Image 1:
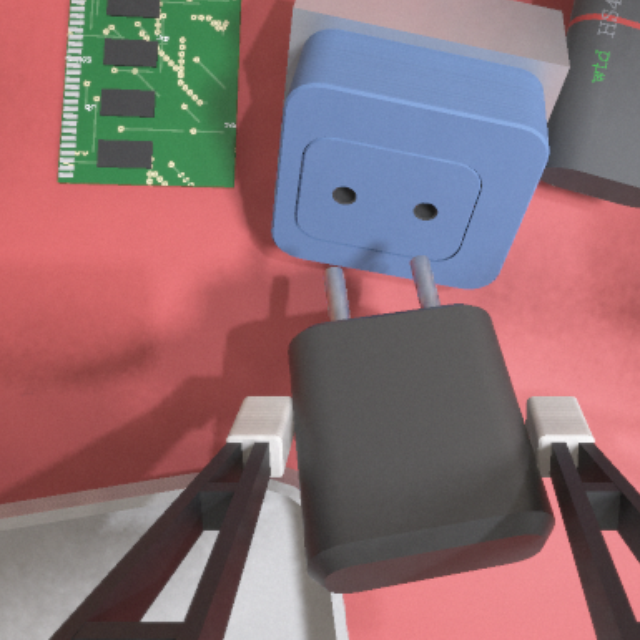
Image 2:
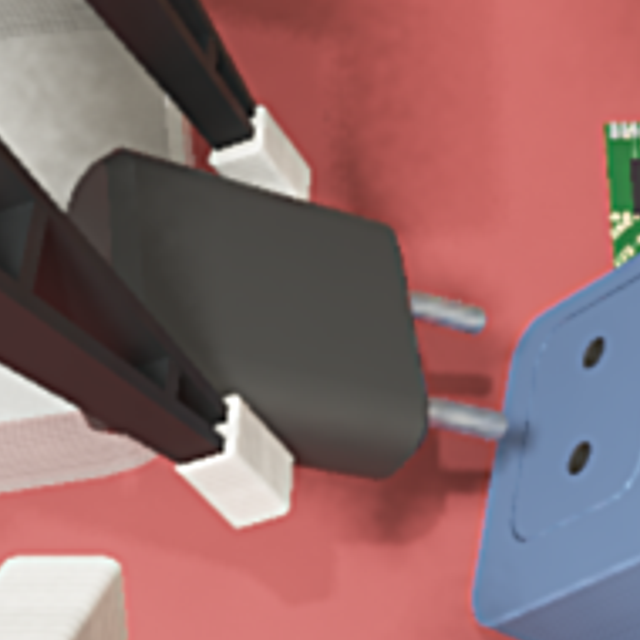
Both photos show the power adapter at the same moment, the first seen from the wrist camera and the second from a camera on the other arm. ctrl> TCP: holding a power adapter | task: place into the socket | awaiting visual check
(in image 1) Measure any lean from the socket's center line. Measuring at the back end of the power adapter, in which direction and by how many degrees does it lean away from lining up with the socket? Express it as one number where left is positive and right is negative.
-14°
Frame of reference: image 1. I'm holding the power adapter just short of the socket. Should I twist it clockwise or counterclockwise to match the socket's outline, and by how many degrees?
Clockwise, 11 degrees.
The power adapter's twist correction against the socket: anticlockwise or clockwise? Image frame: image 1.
The twist correction is clockwise.
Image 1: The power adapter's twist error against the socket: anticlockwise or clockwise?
The twist error is anticlockwise.
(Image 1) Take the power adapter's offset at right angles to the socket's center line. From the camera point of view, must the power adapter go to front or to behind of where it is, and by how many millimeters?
To front, 4 mm
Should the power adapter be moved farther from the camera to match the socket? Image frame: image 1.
No
